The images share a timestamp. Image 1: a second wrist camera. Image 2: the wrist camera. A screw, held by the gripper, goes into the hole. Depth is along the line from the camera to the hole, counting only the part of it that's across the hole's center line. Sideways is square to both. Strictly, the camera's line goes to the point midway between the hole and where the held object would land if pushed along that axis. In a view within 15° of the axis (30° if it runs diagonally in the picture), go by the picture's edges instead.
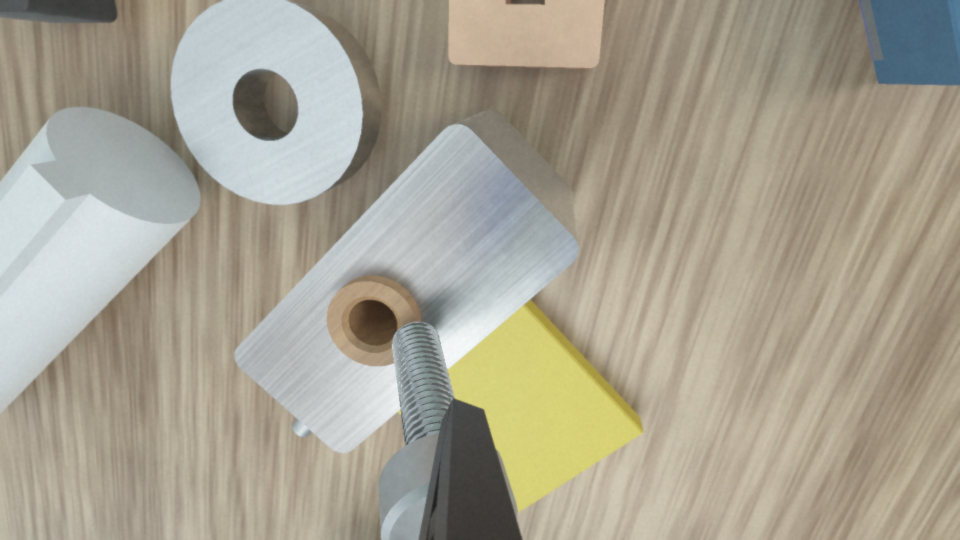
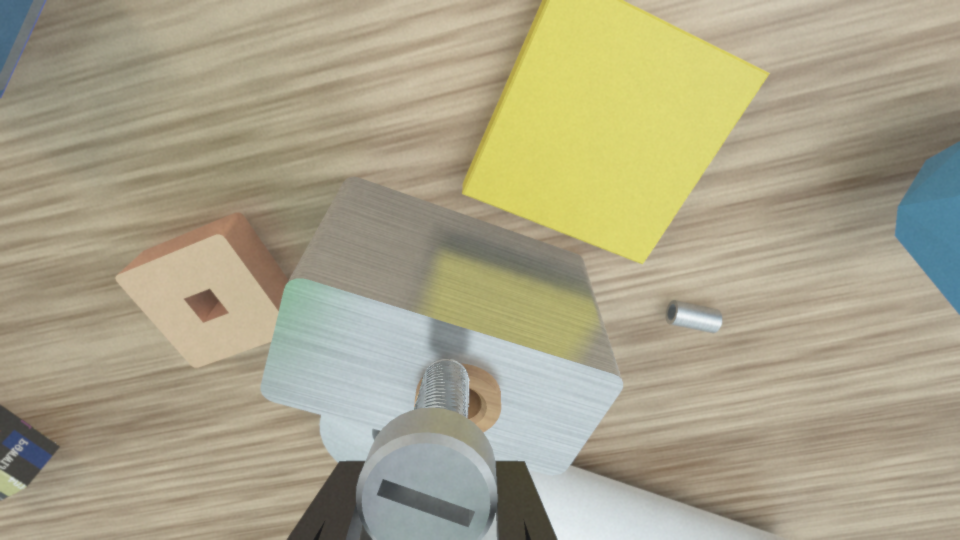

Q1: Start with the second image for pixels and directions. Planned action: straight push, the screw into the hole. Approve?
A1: No. Swing the screw's rear end 22° away from the viewer, pivoting on its tip. Move the screw 2.9 mm to the right and 9.8 mm away from the viewer. Then push it straight in.
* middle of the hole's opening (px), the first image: [371, 325]
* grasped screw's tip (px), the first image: [415, 340]
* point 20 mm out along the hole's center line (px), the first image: [335, 372]
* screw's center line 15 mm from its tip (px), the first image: [424, 386]
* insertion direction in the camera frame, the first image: [0.13, -0.32, 0.94]
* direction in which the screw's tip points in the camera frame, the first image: [-0.21, -0.46, 0.86]
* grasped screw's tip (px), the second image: [446, 379]
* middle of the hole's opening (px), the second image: [457, 407]
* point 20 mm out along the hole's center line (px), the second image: [454, 482]
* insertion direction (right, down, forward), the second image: [0.00, -0.51, 0.86]
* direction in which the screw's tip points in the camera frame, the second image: [0.00, -0.16, 0.99]
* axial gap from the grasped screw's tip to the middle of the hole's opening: 1.8 mm
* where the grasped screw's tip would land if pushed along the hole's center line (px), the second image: [446, 373]
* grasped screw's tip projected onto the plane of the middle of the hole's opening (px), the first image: [417, 336]
